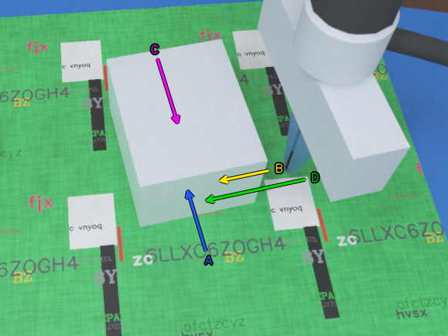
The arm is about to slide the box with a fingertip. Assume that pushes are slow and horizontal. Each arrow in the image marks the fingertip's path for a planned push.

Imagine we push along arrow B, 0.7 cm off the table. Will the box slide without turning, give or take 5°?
No.
